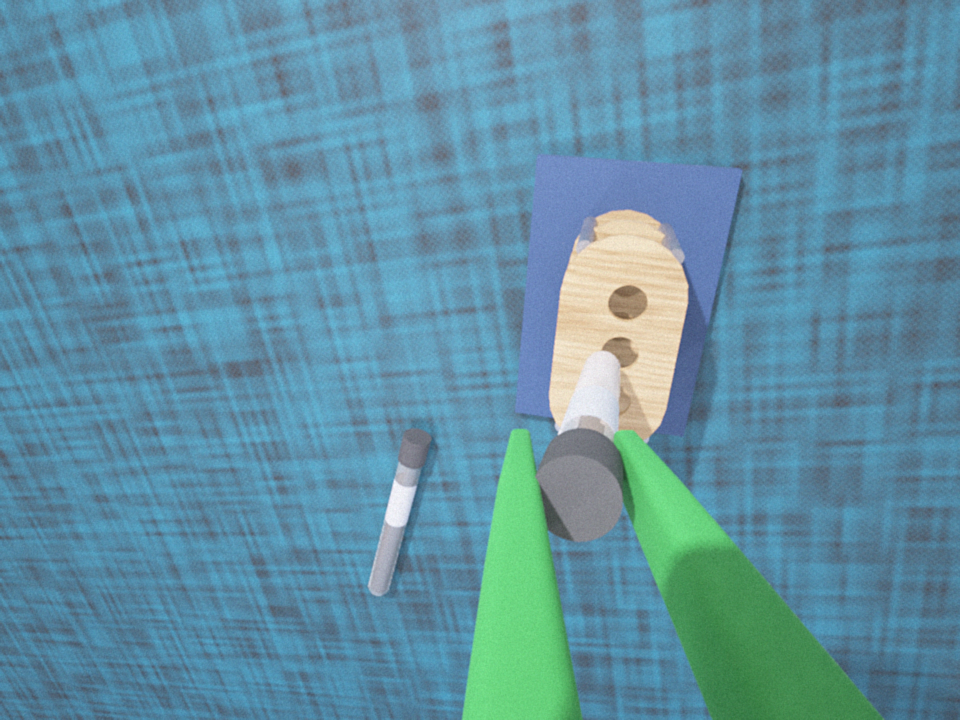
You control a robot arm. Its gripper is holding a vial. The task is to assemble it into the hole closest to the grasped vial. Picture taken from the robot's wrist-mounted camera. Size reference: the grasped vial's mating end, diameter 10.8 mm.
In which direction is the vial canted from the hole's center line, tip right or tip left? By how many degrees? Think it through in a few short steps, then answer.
Tip at (602, 368)
50 mm back along its center line: (593, 410)
If it were straight, that would be at (596, 456)
The difference has a component of 4.1 px left
At about 4.56 px/mm, that's 4.1 / 4.56 = 0.9 mm
Its rear end leans asin(0.9 / 50) = 1° that way, so its tip points right
Final answer: Right, 1°

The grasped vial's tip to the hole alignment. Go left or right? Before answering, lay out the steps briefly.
Tip at (602, 368), hole at (619, 354)
Gap along the axis ≈ 9.2 mm
Pushed straight in, it lands at (602, 356)
Its miss has a component of 16.8 px left
Scale that way ≈ 3.26 px/mm
Offset = 16.8 / 3.26 = 5.2 mm
Final answer: Right

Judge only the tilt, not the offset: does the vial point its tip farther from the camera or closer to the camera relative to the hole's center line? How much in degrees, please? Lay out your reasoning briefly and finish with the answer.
Tip at (602, 368)
50 mm back along its center line: (593, 410)
If it were straight, that would be at (596, 456)
The difference has a component of 43.6 px closer to the camera
At about 3.9 px/mm, that's 43.6 / 3.9 = 11.2 mm
Its rear end leans asin(11.2 / 50) = 13° that way, so its tip points farther from the camera
Final answer: Farther, 13°

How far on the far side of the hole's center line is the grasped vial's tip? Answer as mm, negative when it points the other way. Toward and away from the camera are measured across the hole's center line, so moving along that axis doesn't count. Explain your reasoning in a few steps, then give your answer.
Tip at (602, 368), hole at (619, 354)
Gap along the axis ≈ 9.2 mm
Pushed straight in, it lands at (602, 356)
Its miss has a component of 2.7 px farther from the camera
Scale that way ≈ 2.94 px/mm
Offset = 2.7 / 2.94 = 0.9 mm
Final answer: 0.9

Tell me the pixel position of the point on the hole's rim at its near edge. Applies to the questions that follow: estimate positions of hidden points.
(620, 336)

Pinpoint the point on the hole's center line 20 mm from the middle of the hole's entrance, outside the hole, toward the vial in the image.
(619, 380)

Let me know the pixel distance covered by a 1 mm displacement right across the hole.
3.3

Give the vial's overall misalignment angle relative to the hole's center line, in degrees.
13°
